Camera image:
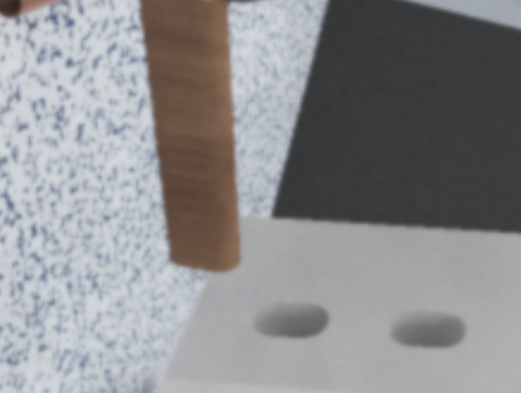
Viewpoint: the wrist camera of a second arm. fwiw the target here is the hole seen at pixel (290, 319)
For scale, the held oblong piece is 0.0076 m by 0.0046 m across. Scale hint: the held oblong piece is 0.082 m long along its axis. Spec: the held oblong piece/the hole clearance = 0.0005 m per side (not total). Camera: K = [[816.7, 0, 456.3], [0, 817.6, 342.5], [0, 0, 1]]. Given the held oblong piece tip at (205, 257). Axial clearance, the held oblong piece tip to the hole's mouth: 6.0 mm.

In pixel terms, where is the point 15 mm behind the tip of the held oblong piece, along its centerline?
(194, 130)
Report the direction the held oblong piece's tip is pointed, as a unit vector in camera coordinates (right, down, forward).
[-0.13, 0.74, 0.65]
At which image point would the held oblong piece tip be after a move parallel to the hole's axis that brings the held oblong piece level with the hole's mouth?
(216, 299)
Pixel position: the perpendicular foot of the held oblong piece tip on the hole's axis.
(283, 278)
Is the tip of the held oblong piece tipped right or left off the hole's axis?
Left
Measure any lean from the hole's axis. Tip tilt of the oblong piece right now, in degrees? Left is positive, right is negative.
+7°
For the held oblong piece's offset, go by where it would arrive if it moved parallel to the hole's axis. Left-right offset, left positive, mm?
7.4 mm
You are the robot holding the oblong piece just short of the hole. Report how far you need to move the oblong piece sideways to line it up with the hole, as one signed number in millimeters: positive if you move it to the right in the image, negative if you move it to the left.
+7.4 mm
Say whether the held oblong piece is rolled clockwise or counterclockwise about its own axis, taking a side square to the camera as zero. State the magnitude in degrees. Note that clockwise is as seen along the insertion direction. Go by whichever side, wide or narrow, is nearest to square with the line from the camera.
Clockwise, 22 degrees
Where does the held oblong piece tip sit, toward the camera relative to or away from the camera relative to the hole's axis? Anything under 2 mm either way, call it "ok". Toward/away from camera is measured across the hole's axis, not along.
Away
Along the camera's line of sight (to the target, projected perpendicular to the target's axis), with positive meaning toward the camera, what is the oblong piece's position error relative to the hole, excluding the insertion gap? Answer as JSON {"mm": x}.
{"mm": -5.8}
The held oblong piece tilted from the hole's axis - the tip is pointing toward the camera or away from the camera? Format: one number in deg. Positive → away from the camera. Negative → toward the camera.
-1
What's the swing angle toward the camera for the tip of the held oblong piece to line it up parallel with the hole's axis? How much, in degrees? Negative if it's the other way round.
-1
